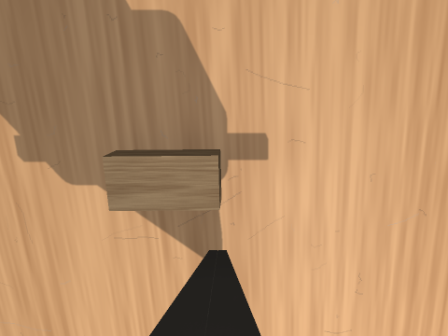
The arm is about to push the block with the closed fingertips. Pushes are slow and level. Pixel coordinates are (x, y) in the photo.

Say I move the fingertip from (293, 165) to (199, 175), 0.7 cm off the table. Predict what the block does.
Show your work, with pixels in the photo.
In the photo, it goes mostly left.
The center of mass is at (166, 179).
The push's line passes through the center of mass.
Pushing left, through the center of mass, slides it with almost no turn.
Answer: It slides along with almost no turn.
